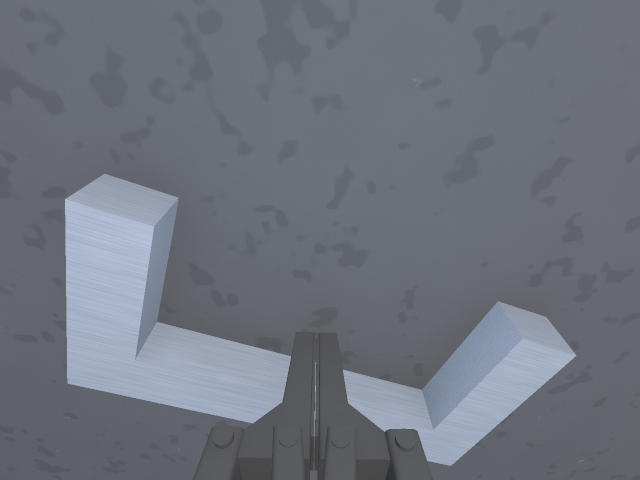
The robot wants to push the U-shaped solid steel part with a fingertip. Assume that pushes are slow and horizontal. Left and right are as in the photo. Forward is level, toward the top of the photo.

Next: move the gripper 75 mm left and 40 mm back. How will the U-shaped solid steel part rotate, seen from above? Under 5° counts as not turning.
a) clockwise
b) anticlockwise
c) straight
b

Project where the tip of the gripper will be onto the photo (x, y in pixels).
[128, 418]

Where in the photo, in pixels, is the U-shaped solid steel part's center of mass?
[302, 369]
